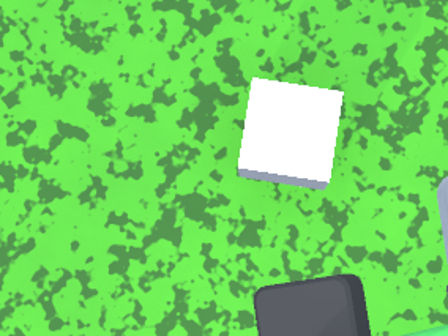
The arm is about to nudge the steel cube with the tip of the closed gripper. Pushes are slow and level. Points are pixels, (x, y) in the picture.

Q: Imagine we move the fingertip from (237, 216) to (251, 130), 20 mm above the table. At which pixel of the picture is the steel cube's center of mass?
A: (289, 135)

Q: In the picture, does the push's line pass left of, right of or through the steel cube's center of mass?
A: Left of it

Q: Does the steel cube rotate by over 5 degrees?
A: Yes
